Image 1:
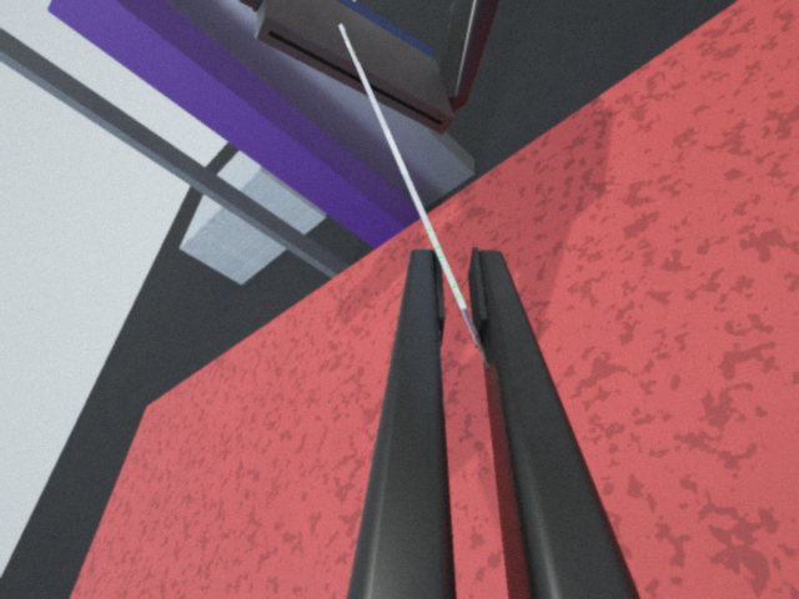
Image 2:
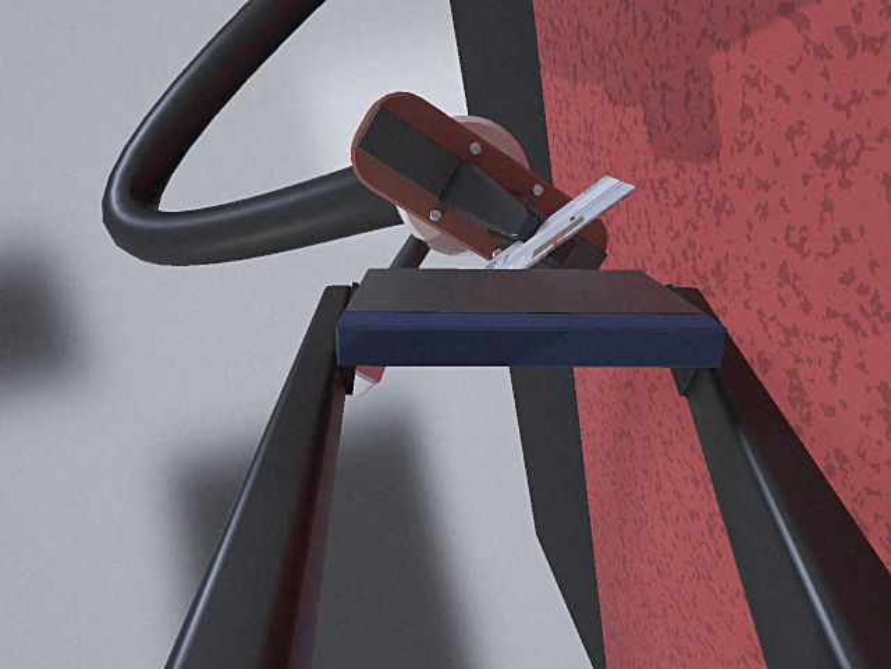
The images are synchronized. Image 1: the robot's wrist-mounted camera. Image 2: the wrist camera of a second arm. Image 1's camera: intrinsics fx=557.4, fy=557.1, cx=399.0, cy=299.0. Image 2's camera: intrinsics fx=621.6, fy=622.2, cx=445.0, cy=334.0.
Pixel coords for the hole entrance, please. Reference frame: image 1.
(362, 82)
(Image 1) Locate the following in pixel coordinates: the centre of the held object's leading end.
(376, 109)
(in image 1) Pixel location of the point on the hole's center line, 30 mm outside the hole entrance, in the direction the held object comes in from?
(372, 147)
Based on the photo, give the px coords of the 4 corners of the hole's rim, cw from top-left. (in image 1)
(273, 32), (440, 120), (437, 124), (271, 36)
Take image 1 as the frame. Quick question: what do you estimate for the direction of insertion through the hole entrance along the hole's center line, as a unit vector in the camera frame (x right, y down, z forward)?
[-0.12, -0.77, 0.63]
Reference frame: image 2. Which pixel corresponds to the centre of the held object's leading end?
(531, 263)
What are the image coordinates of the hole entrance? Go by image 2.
(504, 283)
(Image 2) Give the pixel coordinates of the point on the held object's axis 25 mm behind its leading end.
(535, 248)
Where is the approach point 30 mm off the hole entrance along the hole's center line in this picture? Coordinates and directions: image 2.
(493, 257)
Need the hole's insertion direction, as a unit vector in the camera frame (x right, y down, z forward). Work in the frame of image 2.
[0.00, 0.30, -0.95]
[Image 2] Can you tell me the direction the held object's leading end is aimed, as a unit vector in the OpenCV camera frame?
[-0.17, 0.27, -0.95]
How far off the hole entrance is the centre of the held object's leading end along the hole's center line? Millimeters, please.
3.6 mm
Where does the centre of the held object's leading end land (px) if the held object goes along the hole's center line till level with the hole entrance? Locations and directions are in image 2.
(533, 267)
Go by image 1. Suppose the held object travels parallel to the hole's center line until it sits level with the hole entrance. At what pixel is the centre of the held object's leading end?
(375, 102)
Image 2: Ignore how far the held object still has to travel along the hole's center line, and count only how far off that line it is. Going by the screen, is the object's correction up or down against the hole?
The correction is down on the screen.
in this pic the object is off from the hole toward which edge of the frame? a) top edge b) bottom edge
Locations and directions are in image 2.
a
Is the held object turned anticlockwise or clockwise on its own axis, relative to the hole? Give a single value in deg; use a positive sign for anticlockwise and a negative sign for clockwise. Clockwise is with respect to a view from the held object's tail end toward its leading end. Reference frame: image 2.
-38.5
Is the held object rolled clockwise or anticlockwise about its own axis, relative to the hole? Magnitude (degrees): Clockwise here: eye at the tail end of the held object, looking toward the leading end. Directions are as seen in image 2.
38.5 deg clockwise
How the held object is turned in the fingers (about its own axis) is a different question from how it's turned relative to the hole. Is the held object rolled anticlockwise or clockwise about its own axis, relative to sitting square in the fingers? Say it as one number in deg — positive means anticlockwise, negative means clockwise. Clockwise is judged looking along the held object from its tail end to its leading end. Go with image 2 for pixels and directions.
18.9
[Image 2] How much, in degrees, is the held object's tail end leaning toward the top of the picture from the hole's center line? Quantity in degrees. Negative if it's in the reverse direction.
-1.8
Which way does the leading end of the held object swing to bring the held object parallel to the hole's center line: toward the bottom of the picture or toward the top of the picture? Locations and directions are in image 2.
Down
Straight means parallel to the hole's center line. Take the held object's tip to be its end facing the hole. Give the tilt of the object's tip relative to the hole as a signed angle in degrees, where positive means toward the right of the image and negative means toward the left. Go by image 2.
-10.3°
